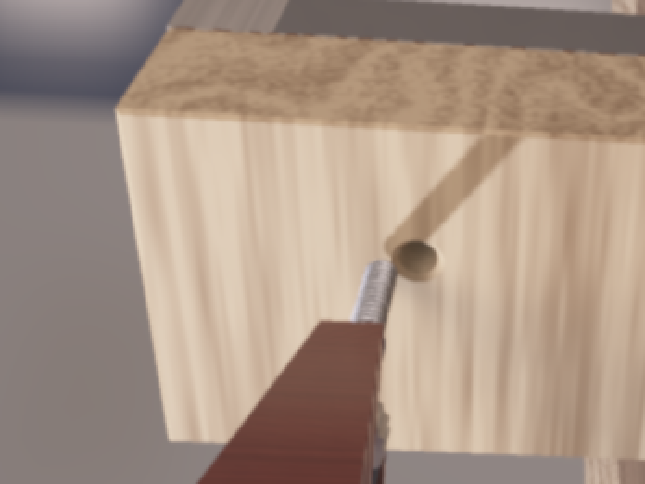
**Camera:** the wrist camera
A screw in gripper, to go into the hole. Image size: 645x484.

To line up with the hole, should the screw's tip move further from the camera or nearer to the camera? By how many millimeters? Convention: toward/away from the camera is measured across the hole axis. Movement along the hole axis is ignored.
Nearer, 2 mm
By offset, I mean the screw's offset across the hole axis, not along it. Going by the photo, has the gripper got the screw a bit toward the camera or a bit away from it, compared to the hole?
A bit away from the camera, 2 mm.
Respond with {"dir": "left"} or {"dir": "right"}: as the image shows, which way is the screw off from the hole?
{"dir": "left"}
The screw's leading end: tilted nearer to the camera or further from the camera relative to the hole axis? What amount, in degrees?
Further, 3.8°
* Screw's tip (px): [382, 272]
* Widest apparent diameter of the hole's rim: 40 px
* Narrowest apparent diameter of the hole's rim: 32 px
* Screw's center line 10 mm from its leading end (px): [371, 312]
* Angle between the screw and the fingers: 0.0°
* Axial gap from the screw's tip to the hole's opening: 2 mm
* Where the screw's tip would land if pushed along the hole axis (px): [384, 263]
